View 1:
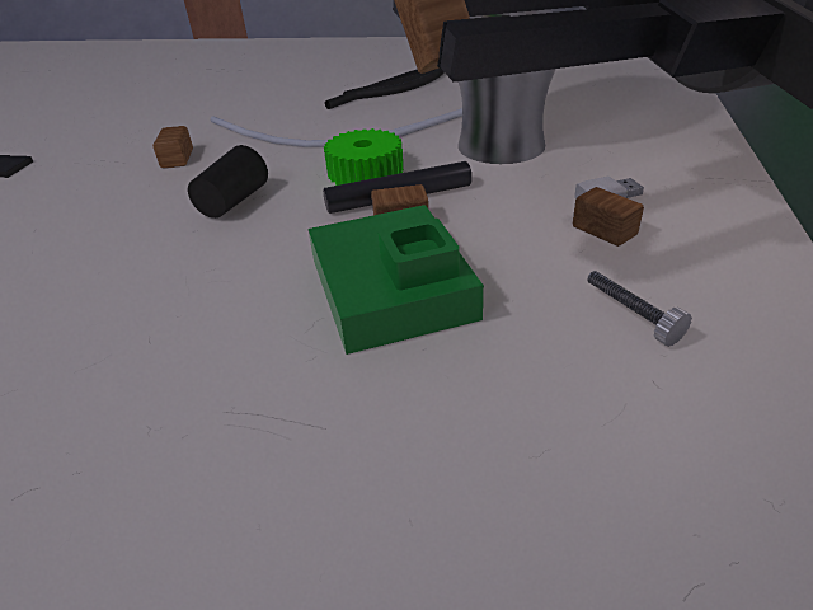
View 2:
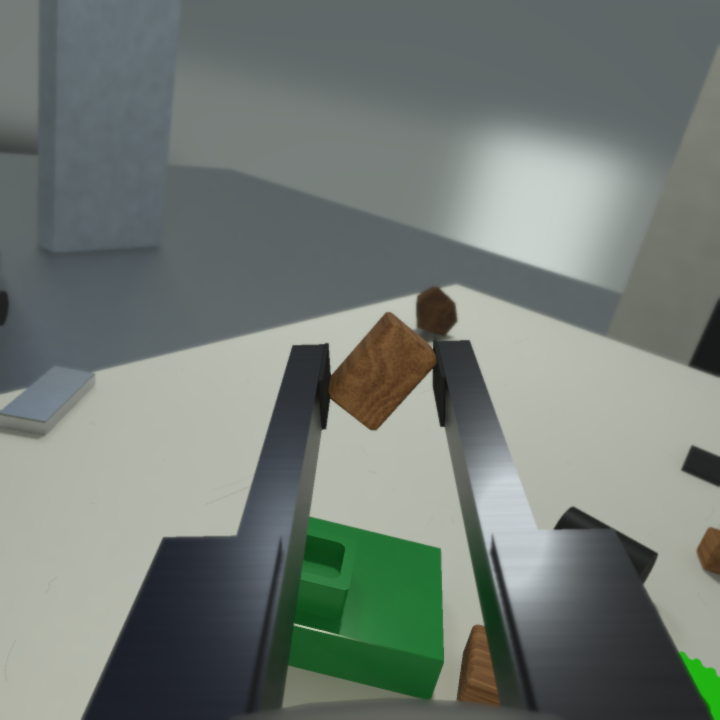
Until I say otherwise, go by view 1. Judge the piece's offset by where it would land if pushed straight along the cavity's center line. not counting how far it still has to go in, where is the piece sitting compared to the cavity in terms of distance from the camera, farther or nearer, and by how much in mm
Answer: farther, 5 mm

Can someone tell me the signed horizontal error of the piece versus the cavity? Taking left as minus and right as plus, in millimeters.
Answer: +13 mm

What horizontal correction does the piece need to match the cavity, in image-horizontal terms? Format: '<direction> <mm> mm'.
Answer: left 13 mm

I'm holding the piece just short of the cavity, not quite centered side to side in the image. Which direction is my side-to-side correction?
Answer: Leftward.

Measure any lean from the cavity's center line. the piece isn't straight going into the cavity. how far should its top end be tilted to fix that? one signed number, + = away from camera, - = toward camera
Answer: -24.0°

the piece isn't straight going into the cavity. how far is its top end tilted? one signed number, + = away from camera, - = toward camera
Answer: +24.0°

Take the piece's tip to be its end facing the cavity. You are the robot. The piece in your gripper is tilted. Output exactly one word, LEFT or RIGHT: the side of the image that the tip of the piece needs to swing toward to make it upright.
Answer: LEFT
